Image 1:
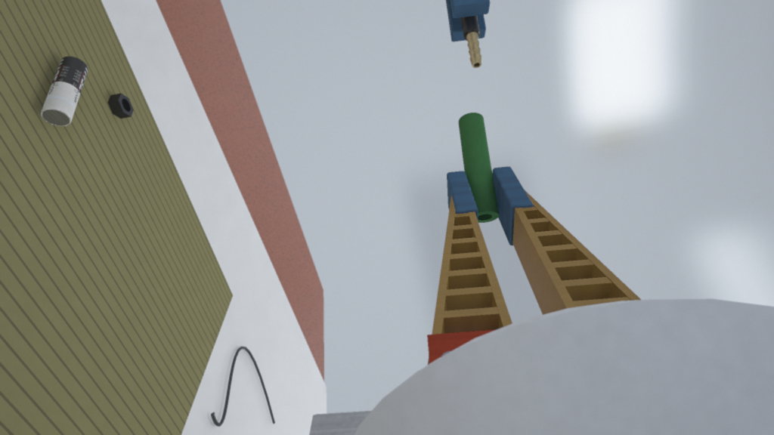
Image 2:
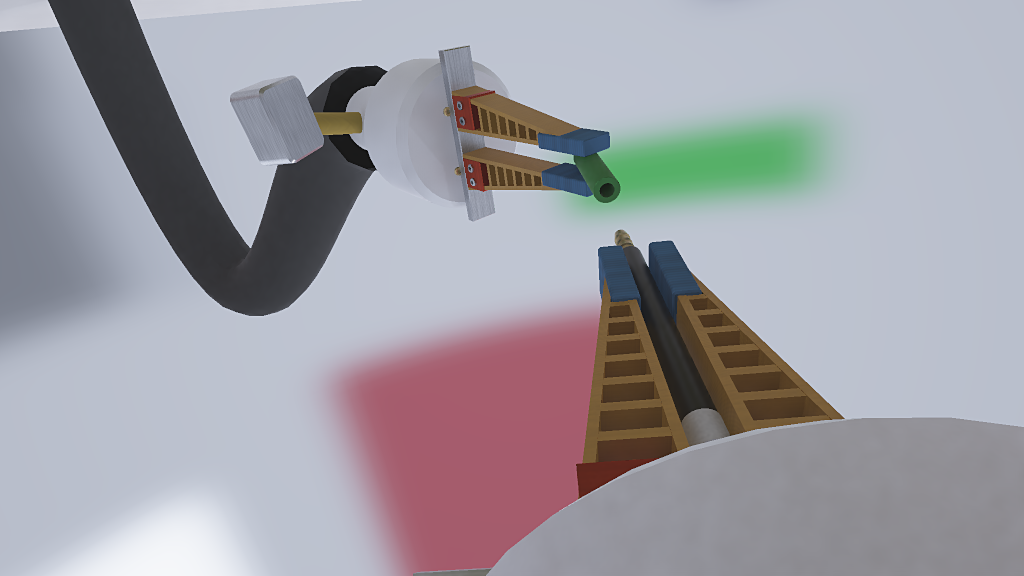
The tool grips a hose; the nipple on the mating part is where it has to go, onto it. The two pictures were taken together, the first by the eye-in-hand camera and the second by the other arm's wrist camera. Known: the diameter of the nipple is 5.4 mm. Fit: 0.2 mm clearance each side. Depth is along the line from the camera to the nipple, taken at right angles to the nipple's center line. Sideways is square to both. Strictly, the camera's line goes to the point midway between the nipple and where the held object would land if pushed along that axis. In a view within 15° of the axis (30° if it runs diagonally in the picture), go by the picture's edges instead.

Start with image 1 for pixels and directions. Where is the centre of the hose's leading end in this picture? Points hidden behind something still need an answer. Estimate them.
(470, 120)
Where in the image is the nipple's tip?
(476, 64)
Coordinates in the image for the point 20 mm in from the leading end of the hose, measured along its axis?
(476, 159)
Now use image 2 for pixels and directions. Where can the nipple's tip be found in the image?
(620, 235)
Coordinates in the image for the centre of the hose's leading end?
(607, 190)
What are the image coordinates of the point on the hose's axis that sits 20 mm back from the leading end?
(596, 174)
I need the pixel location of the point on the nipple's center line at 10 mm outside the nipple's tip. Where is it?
(615, 224)
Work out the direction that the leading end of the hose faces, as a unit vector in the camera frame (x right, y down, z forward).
[0.09, 0.50, -0.86]
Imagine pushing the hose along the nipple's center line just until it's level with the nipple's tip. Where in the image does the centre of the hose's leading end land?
(619, 217)
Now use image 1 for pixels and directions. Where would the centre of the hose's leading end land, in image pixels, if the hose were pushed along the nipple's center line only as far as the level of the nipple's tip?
(462, 66)
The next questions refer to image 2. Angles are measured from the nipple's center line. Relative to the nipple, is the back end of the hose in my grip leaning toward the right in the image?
No
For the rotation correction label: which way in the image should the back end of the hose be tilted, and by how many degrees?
Right, 4°
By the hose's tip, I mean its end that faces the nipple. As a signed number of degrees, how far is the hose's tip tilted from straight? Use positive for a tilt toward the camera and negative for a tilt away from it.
-3°
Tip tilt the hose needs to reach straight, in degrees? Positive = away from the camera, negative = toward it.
-3°
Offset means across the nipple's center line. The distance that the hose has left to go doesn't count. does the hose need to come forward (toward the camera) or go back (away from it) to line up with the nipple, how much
back, 6.1 mm
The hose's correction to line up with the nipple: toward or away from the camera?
Away
